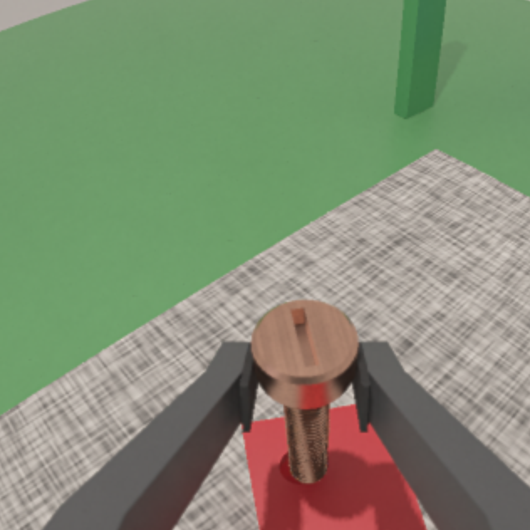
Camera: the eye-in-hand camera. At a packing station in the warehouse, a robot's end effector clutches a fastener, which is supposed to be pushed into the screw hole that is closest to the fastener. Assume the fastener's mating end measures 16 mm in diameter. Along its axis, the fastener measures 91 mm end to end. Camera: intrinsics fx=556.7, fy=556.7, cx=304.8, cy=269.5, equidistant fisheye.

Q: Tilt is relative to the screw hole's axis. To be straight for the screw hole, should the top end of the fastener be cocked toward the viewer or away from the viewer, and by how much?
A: Away from the viewer, 2°

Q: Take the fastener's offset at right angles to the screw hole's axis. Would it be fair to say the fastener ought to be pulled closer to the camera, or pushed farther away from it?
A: pushed

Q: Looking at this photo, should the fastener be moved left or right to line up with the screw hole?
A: It should be moved left.

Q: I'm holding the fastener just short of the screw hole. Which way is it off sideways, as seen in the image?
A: Right.
